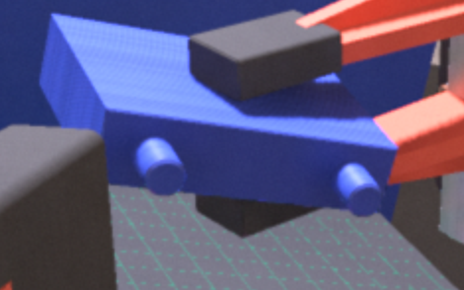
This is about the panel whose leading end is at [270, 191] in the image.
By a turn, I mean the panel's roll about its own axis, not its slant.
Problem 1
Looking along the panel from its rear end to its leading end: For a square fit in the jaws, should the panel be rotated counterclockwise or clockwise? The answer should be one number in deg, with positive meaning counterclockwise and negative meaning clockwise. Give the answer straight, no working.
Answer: -14.6

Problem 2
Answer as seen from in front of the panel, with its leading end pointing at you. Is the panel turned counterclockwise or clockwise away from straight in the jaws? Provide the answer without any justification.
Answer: Clockwise
